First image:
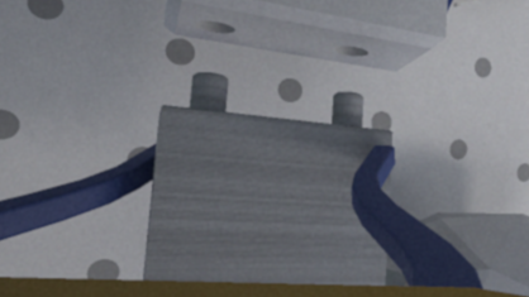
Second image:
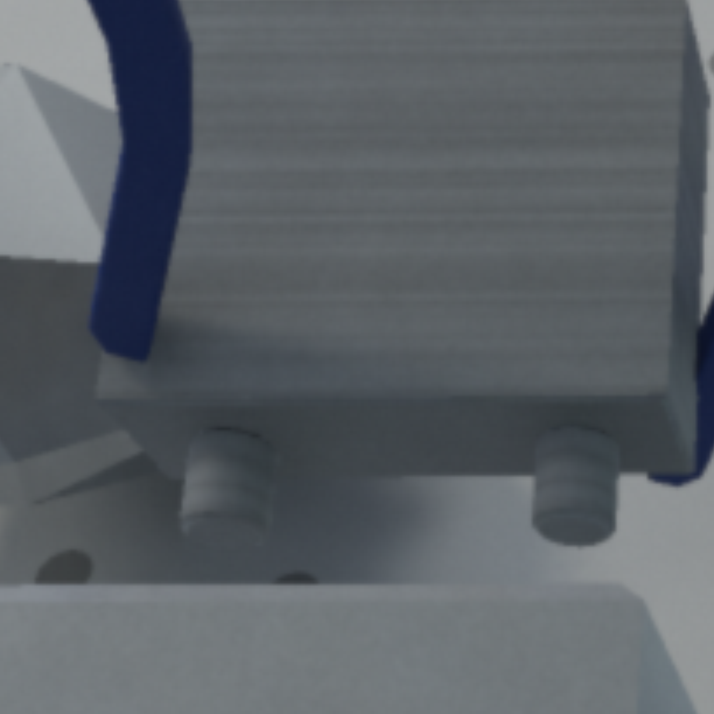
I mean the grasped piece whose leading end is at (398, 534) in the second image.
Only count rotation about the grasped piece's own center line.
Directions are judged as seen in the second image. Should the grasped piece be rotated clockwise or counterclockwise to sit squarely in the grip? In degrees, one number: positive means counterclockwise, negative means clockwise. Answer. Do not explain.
-30
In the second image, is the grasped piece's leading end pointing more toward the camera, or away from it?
Toward
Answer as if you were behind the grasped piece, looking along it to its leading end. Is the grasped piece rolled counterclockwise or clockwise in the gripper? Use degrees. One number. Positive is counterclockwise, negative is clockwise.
-30
